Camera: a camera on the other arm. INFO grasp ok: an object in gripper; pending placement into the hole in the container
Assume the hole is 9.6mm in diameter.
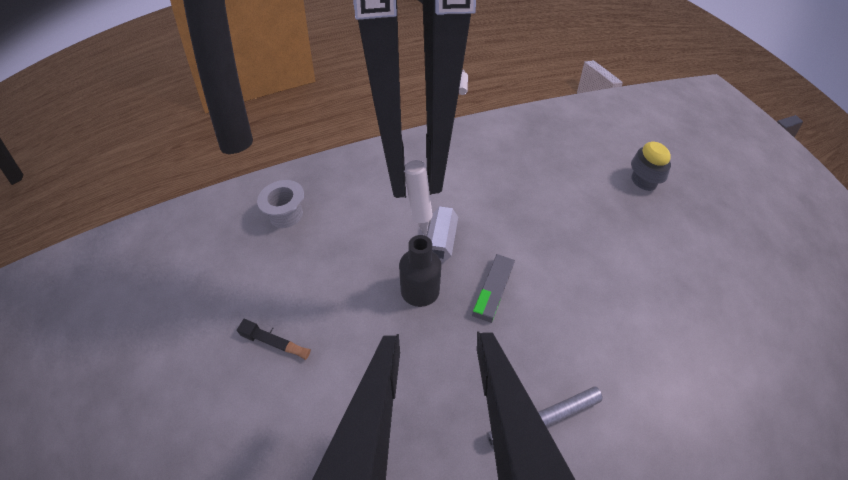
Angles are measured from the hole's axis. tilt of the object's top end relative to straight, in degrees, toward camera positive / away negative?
-2°
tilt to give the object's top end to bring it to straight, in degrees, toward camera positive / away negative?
+2°
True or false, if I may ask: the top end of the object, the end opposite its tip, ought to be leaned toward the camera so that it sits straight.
True
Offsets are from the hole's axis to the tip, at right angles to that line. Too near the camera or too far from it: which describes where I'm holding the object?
Too near the camera.
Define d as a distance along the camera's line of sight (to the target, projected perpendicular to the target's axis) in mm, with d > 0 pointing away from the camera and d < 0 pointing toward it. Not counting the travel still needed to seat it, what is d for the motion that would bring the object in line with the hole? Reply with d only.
1.8
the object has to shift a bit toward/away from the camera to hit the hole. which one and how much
away, 1.8 mm
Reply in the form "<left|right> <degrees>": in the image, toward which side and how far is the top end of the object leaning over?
left 7
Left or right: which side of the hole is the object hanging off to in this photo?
right
